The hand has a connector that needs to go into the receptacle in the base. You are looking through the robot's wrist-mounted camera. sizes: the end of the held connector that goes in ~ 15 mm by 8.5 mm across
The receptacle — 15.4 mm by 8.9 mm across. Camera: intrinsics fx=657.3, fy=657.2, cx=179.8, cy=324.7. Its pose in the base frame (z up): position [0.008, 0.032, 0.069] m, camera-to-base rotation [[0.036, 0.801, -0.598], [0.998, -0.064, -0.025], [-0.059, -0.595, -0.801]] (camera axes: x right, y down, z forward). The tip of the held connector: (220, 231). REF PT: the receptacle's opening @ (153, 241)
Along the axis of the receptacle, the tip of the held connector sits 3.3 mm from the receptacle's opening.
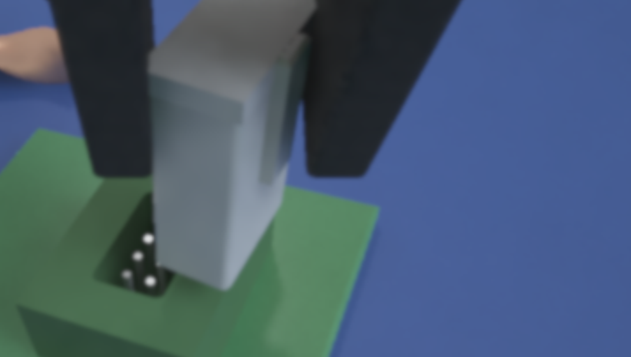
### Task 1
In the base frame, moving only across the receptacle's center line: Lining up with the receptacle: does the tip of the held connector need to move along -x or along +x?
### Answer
-x
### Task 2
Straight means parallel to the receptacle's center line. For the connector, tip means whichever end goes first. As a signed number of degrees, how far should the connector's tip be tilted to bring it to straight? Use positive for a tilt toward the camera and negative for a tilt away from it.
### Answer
+2°
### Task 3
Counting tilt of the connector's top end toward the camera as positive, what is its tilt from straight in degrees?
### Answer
2°
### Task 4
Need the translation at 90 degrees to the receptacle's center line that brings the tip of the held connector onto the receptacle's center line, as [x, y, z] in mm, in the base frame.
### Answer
[-2.4, -7.7, 0.0]
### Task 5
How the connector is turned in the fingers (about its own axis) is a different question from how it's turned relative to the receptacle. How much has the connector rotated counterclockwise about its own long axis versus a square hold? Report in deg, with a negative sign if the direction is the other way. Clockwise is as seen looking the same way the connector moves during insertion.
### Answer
-28
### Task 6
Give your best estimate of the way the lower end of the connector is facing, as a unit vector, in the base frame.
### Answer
[-0.03, -0.06, -1.00]
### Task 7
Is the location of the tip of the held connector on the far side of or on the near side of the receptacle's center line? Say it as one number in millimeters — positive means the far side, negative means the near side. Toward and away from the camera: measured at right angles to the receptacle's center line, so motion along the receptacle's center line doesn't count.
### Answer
-2.4
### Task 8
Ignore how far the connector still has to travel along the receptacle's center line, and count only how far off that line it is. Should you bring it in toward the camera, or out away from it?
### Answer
Out away from it
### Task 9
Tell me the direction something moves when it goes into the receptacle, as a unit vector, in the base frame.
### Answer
[0.00, 0.00, -1.00]
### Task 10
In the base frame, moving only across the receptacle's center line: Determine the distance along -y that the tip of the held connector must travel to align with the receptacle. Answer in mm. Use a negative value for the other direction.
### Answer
7.7
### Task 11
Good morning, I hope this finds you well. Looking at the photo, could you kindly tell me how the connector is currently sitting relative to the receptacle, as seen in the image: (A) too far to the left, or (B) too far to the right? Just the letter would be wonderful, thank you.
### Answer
B
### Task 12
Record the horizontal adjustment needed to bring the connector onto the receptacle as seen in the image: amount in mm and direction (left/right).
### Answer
7.7 mm left
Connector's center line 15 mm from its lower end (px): (229, 117)
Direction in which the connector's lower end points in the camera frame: [0.00, 0.57, 0.82]
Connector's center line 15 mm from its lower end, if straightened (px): (219, 115)
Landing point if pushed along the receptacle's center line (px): (221, 252)
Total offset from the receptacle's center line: 8.0 mm
